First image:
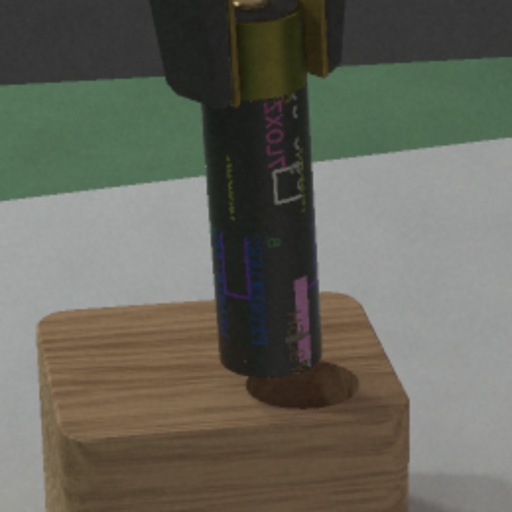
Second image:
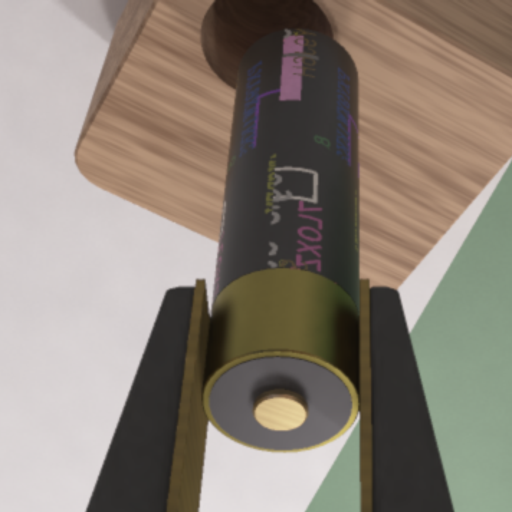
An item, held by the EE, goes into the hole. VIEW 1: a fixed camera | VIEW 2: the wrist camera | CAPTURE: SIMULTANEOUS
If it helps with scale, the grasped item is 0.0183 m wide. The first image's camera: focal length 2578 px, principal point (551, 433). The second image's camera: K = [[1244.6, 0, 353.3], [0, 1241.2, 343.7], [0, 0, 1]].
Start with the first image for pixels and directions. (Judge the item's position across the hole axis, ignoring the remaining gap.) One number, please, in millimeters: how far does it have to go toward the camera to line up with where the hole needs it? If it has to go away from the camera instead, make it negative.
-1.3 mm

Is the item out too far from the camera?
No

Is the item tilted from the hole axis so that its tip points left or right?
Right

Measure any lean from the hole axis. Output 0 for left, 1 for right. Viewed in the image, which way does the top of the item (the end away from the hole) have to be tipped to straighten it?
1

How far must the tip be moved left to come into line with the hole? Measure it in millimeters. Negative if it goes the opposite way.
-5.6

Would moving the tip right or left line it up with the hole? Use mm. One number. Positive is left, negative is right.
-5.6
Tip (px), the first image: (271, 357)
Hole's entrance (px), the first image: (302, 384)
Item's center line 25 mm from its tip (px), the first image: (262, 227)
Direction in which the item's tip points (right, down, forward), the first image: [0.01, 0.89, 0.46]
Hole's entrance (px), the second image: (267, 42)
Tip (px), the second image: (298, 79)
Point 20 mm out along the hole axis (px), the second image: (254, 117)
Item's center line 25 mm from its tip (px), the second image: (292, 184)
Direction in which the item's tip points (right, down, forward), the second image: [0.00, -0.73, 0.69]
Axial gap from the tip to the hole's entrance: 6.0 mm
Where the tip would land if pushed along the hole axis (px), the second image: (300, 58)
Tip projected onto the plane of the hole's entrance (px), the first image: (271, 387)

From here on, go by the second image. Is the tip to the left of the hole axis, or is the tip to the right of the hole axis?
Right
